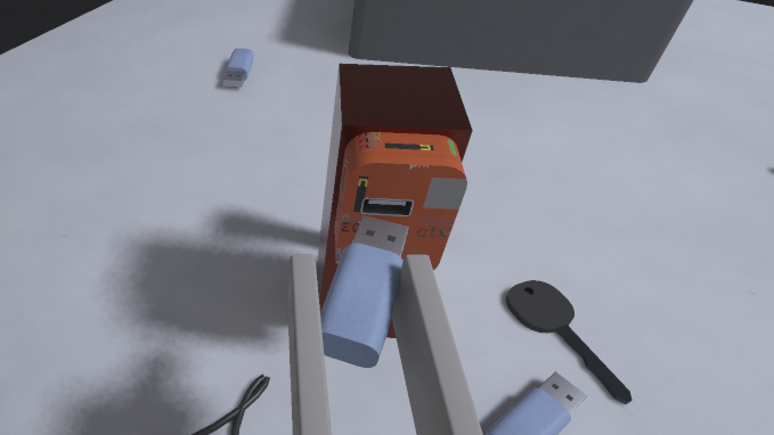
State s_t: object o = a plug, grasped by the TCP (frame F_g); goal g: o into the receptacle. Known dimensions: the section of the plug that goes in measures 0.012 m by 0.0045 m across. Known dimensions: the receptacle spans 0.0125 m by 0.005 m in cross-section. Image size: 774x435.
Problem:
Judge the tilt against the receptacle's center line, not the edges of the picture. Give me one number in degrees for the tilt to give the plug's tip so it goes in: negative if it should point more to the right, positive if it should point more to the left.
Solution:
+17°
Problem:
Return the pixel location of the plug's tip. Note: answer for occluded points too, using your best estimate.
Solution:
[384, 226]
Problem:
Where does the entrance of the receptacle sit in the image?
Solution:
[386, 207]
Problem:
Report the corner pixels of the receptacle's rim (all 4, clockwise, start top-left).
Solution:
[364, 198], [412, 201], [409, 215], [361, 212]
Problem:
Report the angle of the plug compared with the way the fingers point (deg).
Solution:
21°
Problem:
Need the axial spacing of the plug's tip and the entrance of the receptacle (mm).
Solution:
6.7 mm
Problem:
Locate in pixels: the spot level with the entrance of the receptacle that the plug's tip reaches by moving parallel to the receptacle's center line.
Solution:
[382, 208]
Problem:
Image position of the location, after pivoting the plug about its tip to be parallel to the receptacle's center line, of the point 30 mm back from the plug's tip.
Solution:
[395, 322]
